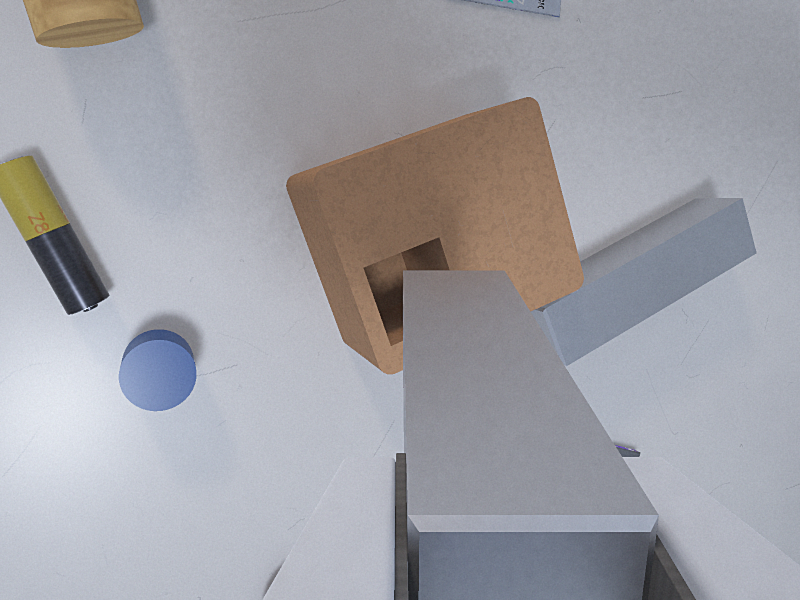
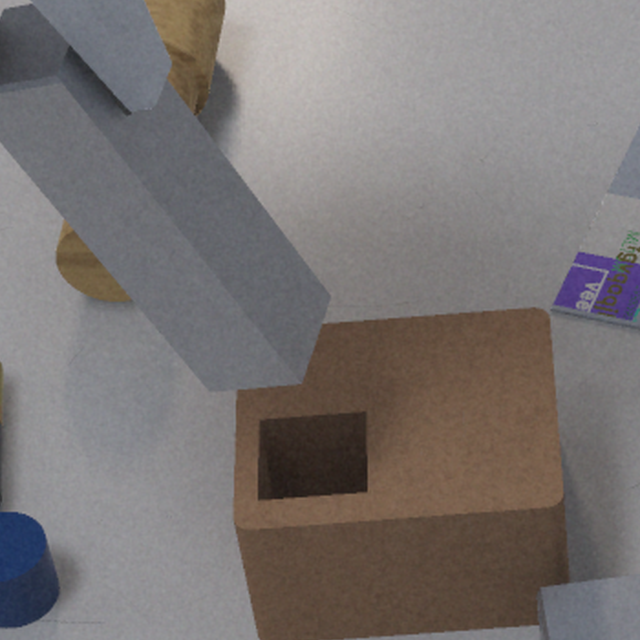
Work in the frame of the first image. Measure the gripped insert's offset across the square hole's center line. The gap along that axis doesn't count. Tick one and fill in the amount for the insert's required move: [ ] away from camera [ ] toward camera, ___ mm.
Away from camera, 3.9 mm
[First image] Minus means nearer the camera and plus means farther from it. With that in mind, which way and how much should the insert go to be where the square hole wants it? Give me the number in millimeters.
+3.9 mm
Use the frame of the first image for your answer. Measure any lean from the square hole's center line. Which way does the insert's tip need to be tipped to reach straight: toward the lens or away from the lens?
Toward the lens, by 16°.
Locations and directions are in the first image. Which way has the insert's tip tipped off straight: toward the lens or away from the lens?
Away from the lens, by 16°.
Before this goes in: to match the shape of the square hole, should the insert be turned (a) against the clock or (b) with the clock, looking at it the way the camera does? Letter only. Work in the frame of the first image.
a
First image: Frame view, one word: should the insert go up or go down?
up
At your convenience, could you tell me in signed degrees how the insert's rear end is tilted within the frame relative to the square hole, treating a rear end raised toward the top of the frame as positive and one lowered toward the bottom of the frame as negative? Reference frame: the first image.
-15°
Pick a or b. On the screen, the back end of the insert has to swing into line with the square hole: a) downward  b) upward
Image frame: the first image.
b
